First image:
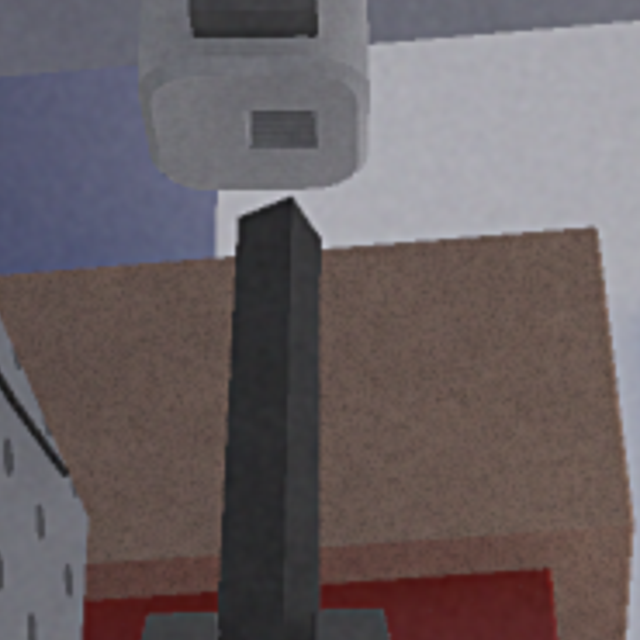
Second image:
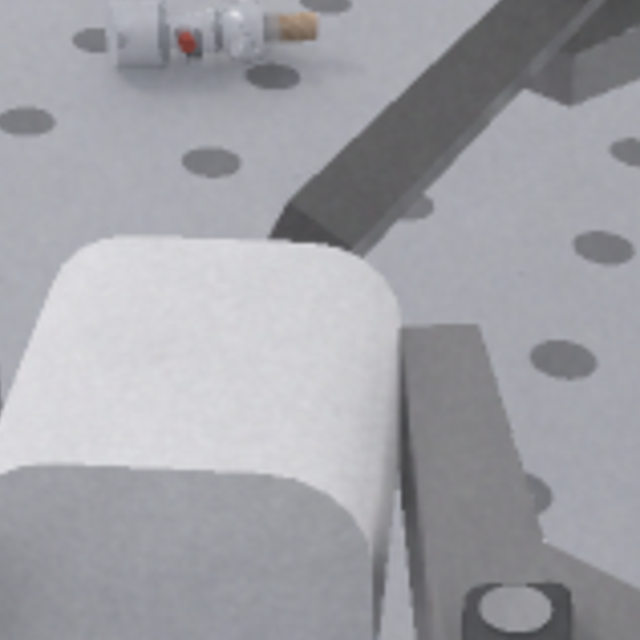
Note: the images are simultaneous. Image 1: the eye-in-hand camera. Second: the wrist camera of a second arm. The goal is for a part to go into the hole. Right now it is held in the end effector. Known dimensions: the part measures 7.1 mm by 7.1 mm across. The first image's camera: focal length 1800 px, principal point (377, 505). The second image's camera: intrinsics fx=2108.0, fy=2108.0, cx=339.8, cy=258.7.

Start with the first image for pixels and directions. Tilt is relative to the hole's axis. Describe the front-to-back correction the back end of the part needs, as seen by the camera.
Leaning away from the camera

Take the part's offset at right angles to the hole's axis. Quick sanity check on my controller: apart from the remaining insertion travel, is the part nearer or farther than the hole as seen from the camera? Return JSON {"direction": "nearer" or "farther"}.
{"direction": "nearer"}

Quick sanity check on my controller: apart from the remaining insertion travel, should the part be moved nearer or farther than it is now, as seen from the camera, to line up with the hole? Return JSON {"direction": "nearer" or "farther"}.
{"direction": "farther"}

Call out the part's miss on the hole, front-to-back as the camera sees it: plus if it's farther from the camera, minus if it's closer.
-3.5 mm

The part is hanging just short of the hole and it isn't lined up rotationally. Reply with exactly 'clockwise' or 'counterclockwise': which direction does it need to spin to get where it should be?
clockwise

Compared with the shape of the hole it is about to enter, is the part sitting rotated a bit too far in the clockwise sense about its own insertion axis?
No

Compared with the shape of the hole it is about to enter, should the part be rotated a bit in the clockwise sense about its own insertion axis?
Yes
